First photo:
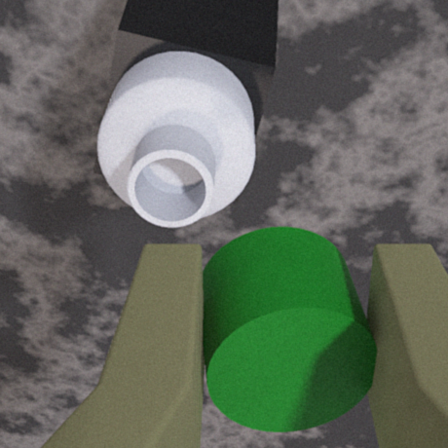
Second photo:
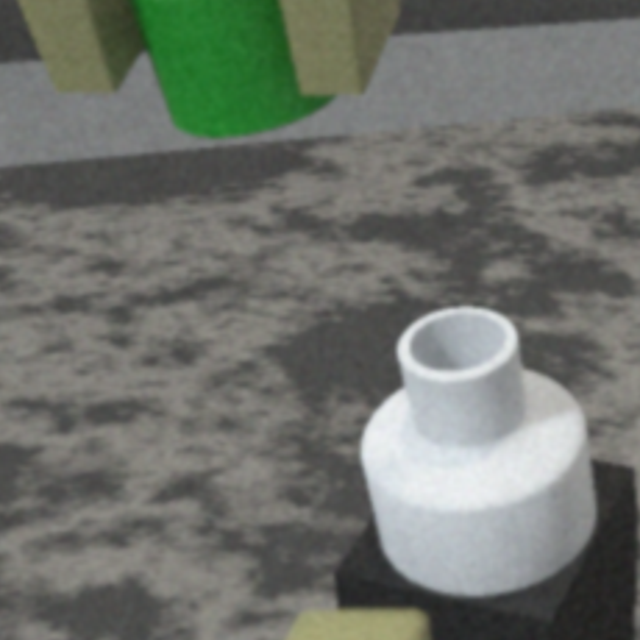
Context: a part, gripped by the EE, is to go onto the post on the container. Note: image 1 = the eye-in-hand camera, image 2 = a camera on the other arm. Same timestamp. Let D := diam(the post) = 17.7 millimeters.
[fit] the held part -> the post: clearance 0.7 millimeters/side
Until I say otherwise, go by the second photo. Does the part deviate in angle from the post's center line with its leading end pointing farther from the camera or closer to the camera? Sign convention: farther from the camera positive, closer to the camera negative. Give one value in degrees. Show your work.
If it were straight, the part would be seen about 62° from end-on
It's seen about 69° from end-on
Its tail end leans 69 - 62 = 7° farther from the camera, so its leading end points closer to the camera
So: -7
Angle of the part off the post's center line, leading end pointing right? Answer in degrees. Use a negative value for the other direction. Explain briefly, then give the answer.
Leading end at (259, 99)
10 mm back along its center line: (235, 24)
If it were straight, that would be at (241, 27)
The difference has a component of 6.0 px left
At about 8.11 px/mm, that's 6.0 / 8.11 = 0.7 mm
Its tail end leans asin(0.7 / 10) = 4° that way, so its leading end points right
So: 4
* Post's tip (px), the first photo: (170, 190)
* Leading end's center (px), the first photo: (273, 287)
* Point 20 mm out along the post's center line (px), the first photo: (162, 241)
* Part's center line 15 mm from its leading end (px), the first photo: (289, 358)
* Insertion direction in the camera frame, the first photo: [0.00, -0.51, 0.86]
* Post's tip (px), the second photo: (457, 341)
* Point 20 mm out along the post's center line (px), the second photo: (437, 226)
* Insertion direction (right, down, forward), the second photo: [0.04, 0.71, 0.71]
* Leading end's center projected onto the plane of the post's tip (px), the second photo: (324, 363)
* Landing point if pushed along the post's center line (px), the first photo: (264, 164)
